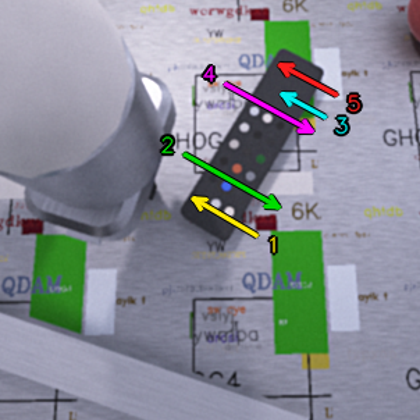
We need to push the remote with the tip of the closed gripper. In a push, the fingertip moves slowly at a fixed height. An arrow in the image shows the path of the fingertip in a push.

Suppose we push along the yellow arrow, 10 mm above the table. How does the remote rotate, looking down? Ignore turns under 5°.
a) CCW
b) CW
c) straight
b
